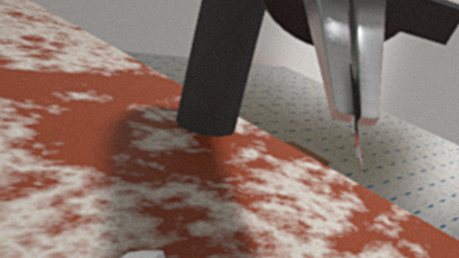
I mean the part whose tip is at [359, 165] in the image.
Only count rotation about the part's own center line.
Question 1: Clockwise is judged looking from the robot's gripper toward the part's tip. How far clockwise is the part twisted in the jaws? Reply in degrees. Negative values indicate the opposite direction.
+27

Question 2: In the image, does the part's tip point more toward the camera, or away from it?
toward

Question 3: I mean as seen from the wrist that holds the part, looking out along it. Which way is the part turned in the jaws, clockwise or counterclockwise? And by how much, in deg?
clockwise, 27°

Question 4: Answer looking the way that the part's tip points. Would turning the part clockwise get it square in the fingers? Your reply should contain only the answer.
no
